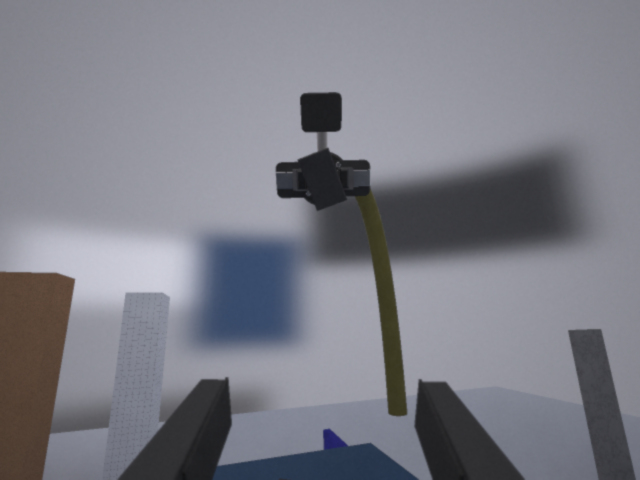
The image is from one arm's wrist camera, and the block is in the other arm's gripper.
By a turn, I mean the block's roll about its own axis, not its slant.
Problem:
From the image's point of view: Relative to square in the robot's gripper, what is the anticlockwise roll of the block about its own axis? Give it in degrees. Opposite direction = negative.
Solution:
19

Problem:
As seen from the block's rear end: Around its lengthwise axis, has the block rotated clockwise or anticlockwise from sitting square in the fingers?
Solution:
clockwise

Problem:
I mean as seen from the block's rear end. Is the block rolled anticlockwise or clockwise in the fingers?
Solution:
clockwise

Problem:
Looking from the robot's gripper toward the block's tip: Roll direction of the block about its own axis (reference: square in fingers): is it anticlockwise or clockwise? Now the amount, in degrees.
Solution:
19° clockwise
